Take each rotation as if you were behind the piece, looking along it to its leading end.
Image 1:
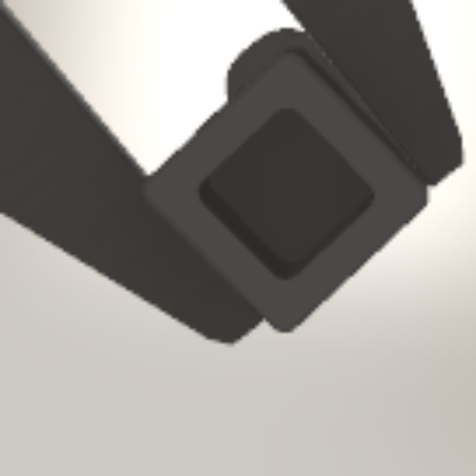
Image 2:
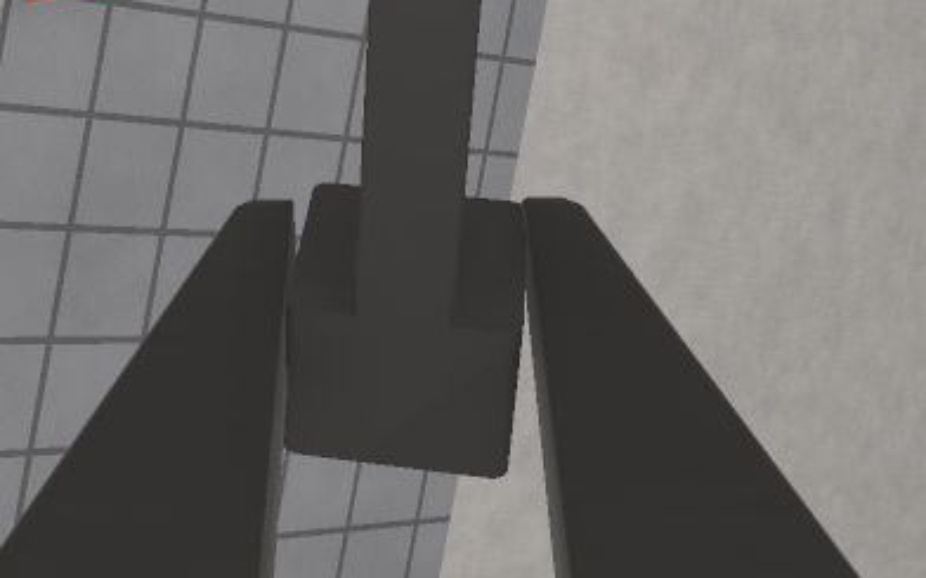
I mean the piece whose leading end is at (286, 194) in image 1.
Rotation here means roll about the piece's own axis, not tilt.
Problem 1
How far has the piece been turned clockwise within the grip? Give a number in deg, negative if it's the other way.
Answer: 5
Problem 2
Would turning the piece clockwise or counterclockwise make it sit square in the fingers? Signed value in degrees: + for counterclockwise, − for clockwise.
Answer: 5
